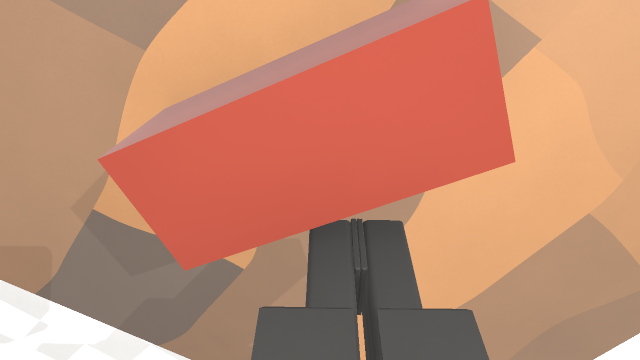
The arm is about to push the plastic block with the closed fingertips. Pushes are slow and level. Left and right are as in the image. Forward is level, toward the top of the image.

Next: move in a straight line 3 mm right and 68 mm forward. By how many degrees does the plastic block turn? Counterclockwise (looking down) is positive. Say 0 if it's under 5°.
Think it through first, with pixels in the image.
The push goes from [354, 243] to [378, 20].
In the image, it goes mostly up.
The center of mass is at [308, 130]. Projected to the push's height, it's at [307, 141].
The push's line passes right of the center of mass.
Pushing up, right of the center of mass, turns it counterclockwise.
Answer: 32

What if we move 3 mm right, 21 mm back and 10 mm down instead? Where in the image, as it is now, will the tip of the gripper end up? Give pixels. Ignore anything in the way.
[358, 270]

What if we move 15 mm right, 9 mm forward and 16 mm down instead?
[392, 195]

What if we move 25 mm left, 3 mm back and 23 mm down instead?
[285, 211]

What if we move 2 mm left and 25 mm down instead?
[345, 202]

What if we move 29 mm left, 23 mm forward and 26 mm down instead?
[274, 147]

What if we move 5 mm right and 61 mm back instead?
[360, 359]

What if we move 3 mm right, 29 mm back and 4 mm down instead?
[358, 296]

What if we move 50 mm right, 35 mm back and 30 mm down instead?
[456, 264]
